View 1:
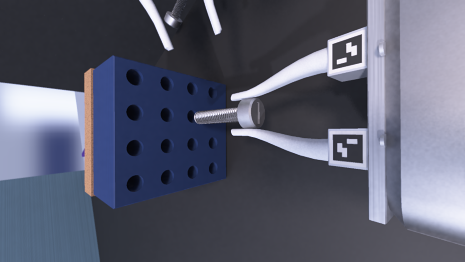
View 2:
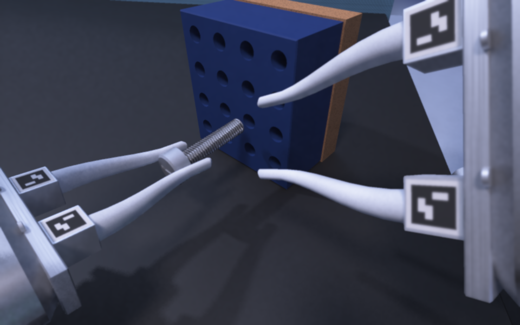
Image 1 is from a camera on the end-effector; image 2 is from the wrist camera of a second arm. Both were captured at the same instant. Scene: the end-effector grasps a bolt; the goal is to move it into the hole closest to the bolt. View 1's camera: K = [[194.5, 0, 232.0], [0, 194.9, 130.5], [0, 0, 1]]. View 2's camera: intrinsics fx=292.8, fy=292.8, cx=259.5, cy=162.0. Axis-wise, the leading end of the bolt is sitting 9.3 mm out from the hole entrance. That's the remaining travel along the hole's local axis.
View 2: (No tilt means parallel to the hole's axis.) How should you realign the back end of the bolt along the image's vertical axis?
Tilt it up
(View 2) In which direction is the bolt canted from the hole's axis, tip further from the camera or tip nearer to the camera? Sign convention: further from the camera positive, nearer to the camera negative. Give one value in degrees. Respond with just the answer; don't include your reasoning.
-2
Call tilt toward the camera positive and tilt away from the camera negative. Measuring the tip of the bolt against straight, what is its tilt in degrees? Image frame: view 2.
+2°
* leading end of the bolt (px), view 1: (198, 117)
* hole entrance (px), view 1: (192, 116)
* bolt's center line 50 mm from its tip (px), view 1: (242, 114)
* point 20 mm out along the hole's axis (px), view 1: (206, 115)
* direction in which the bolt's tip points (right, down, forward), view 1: [-0.79, 0.01, 0.61]
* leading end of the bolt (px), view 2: (238, 125)
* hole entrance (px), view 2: (249, 121)
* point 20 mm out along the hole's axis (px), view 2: (230, 132)
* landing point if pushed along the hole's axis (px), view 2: (247, 120)
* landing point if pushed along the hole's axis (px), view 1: (192, 118)
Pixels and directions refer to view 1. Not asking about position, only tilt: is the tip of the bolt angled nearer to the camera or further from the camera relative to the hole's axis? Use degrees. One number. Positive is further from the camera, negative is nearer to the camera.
-3
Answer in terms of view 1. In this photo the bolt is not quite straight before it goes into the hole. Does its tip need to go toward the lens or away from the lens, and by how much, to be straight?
Away from the lens, 3°
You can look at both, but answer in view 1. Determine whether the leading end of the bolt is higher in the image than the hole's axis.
no
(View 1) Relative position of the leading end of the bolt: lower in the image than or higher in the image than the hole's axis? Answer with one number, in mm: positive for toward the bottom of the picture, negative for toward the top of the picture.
1.6
